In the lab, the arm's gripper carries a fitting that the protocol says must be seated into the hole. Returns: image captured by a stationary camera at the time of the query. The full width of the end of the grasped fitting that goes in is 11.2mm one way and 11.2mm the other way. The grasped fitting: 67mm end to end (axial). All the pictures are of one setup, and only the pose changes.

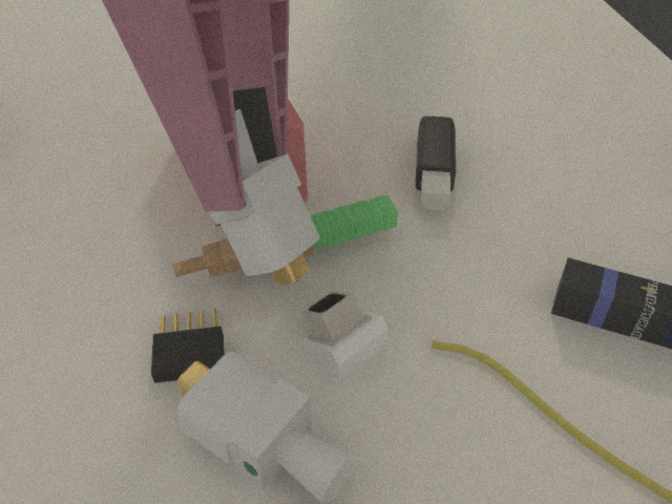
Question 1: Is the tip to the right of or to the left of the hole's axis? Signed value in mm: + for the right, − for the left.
-7.2

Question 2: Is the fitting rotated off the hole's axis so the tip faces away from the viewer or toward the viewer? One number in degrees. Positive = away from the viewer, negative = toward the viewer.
0

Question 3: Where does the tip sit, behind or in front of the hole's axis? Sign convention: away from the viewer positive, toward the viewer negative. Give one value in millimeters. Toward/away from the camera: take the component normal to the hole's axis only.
+9.4

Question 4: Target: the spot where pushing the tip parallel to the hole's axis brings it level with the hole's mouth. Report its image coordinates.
(306, 304)

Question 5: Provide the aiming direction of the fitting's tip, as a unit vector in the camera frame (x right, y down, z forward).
[0.39, 0.88, 0.27]

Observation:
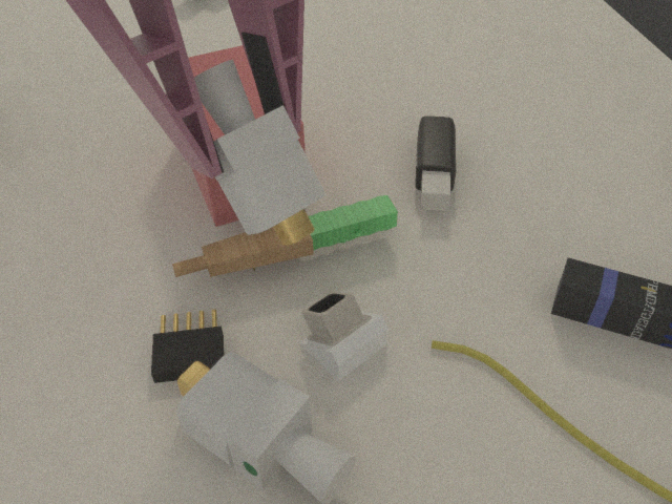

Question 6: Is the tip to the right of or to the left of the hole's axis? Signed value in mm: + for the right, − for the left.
+1.3

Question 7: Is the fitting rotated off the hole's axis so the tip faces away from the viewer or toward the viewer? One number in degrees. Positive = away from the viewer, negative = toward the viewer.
-5

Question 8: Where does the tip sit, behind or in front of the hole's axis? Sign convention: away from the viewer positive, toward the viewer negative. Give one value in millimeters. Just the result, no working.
-2.5

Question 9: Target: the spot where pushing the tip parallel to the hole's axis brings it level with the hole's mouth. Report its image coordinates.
(330, 303)

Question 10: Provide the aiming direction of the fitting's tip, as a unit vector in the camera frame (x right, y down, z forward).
[0.45, 0.87, 0.19]

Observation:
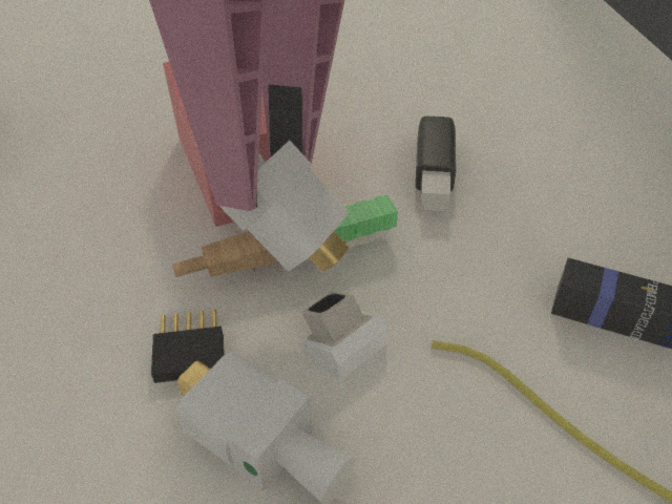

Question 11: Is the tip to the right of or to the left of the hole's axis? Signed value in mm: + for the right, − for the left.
+10.4

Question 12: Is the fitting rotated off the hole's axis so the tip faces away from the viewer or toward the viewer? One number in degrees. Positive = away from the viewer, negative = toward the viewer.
-7

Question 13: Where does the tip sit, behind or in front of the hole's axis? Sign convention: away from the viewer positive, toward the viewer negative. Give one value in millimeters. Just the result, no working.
+2.0

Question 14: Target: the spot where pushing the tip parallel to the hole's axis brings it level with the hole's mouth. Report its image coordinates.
(350, 289)

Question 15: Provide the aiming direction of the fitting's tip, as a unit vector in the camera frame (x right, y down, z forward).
[0.68, 0.72, 0.15]

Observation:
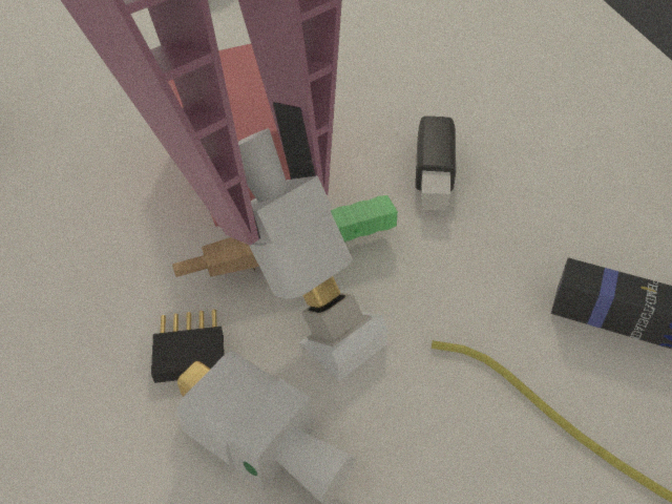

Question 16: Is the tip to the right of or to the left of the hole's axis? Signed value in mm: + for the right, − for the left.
-0.2

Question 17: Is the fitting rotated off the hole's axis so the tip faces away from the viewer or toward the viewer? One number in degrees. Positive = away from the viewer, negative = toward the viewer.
0

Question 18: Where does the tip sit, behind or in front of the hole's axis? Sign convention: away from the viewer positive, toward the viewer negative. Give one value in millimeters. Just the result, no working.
-0.3

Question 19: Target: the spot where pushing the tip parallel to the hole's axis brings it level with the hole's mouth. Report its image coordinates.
(326, 303)

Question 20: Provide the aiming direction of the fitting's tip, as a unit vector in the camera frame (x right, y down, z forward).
[0.41, 0.87, 0.28]

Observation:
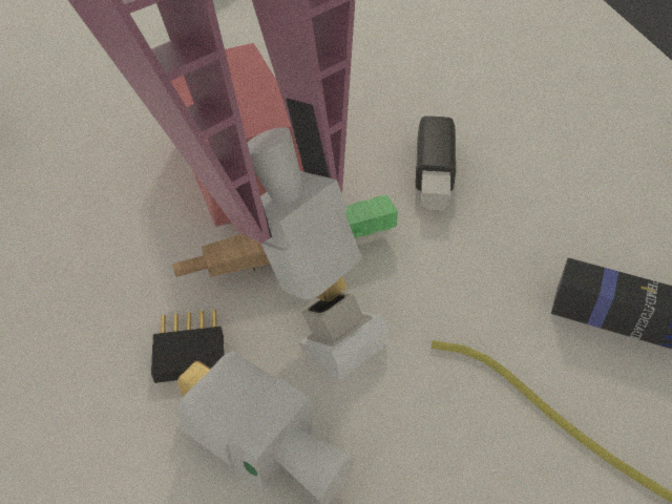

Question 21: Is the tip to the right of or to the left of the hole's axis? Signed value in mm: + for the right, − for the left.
+3.0

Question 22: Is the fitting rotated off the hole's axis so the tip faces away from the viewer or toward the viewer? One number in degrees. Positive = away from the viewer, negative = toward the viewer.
+15

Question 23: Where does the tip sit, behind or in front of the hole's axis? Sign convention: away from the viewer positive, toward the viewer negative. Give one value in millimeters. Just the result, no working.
+4.3

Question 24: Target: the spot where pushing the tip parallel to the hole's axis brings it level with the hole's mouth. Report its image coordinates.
(332, 296)

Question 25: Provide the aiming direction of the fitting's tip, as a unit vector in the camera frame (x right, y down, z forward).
[0.32, 0.80, 0.52]

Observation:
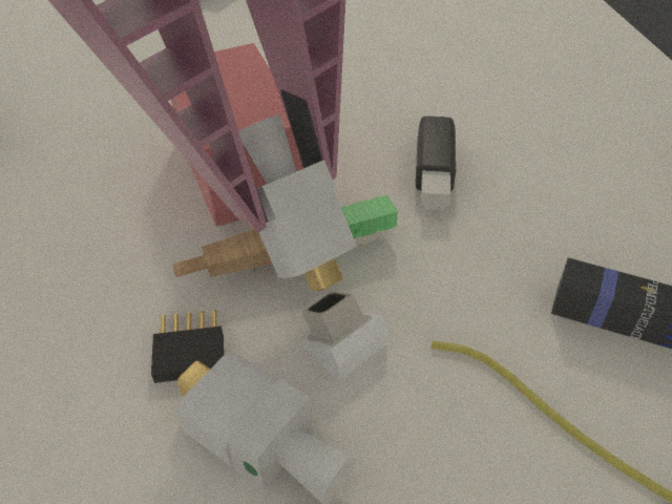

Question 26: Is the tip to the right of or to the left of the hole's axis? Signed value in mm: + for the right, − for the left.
+3.3

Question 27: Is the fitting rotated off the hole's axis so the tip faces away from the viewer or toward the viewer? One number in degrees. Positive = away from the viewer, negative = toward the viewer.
-8

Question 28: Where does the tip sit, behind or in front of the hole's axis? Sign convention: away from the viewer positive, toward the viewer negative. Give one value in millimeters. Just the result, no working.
+4.7

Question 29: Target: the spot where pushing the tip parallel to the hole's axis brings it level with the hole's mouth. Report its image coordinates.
(332, 295)

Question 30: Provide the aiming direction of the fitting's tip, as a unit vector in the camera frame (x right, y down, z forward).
[0.39, 0.91, 0.13]

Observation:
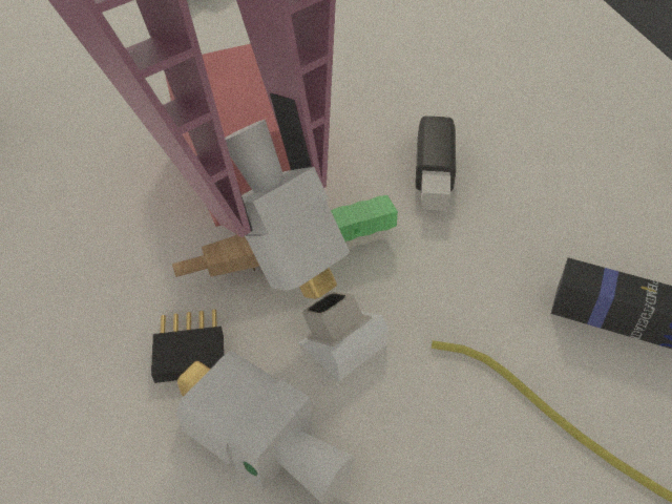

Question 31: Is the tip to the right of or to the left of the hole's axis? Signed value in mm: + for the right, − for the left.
0.0

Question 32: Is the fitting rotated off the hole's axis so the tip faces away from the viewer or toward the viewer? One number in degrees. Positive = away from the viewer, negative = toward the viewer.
0

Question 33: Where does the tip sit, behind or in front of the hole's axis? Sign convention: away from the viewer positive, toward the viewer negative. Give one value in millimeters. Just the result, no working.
0.0

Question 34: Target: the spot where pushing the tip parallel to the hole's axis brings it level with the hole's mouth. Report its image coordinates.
(326, 302)

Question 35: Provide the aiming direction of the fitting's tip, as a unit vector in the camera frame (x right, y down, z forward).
[0.41, 0.87, 0.28]
